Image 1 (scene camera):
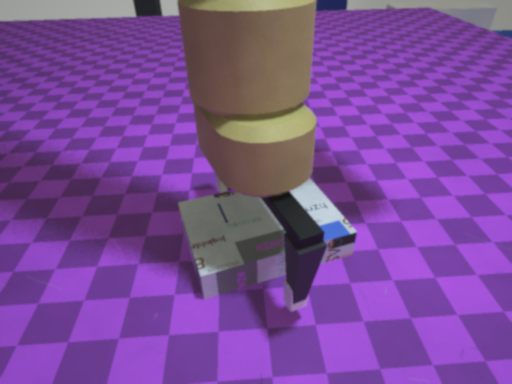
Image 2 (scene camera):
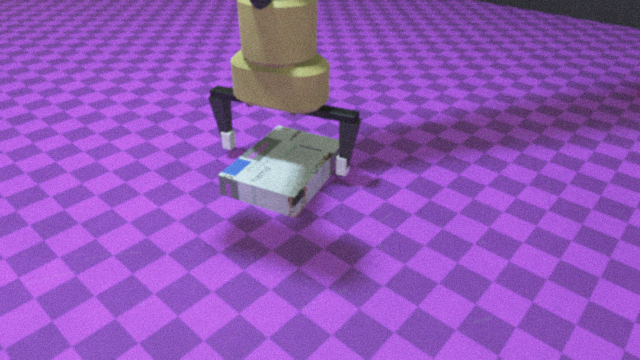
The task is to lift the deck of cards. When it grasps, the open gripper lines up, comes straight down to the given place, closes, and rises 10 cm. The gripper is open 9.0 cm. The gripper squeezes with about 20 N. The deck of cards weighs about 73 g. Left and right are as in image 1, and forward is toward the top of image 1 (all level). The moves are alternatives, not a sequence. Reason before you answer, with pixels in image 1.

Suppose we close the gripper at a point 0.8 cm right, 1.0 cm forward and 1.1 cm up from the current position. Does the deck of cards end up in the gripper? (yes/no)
Open fingertips: (240, 171) and (307, 264)
Their height above the table: 2.0 cm
Way in: clear.
Between the pads: nothing. They close 0.3 cm short of it.
Answer: no

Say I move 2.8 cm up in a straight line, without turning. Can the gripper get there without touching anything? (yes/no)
Path of the gripper's tip: (253, 236) to (252, 196)
Height above the table: 1.0 cm to 3.8 cm
Nothing is in the way.
Answer: yes

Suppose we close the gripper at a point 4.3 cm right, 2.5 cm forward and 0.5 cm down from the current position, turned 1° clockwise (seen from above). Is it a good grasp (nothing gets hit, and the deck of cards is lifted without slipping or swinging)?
Open fingertips: (289, 177) and (365, 262)
Their height above the table: 0.5 cm
Way in: clear.
The fingers overlap it by 1.3 cm from their tips.
Width at the pads: 6.1 cm
Once gripped, the pads press on it head-on.
Weight: about 73 g
Center of mass: (262, 227), 4.2 cm horizontally from the middle of where it's gripped
The pads can hold that.
Answer: Yes

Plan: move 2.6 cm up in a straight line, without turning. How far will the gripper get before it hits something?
Path of the gripper's tip: (253, 236) to (252, 199)
Height above the table: 1.0 cm to 3.6 cm
Nothing is in the way.
Answer: All the way

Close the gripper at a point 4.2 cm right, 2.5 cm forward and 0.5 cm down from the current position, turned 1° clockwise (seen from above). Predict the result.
Open fingertips: (288, 176) and (363, 261)
Their height above the table: 0.5 cm
Way in: clear.
The fingers overlap it by 1.2 cm from their tips.
Width at the pads: 6.0 cm
Once gripped, the pads press on it head-on.
Weight: about 73 g
Center of mass: (262, 227), 4.2 cm horizontally from the middle of where it's gripped
The pads can hold that.
Answer: It's held firmly, and lifts cleanly.

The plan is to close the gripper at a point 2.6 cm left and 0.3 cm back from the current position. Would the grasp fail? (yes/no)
Open fingertips: (188, 196) and (236, 301)
Their height above the table: 0.9 cm
Way in: clear.
The fingers overlap it by 0.8 cm from their tips.
Width at the pads: 6.1 cm
Once gripped, the pads press on it head-on.
Weight: about 73 g
Center of mass: (262, 227), 3.3 cm horizontally from the middle of where it's gripped
The pads can hold that.
Answer: no

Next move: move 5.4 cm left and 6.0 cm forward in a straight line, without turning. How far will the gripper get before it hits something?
Path of the gripper's tip: (253, 236) to (177, 178)
Height above the table: 1.0 cm to 1.0 cm
After 2.2 cm, a finger hits the deck of cards at (265, 257).
Answer: About 2.2 cm

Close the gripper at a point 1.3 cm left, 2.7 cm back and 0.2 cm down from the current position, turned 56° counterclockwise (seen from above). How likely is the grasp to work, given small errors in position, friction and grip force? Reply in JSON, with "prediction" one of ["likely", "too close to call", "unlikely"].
Open fingertips: (146, 264) and (317, 288)
Their height above the table: 0.8 cm
Way in: clear.
The fingers overlap it by 1.0 cm from their tips.
They meet a corner or a slope.
That's too steep for friction to hold.
Answer: {"prediction": "unlikely"}
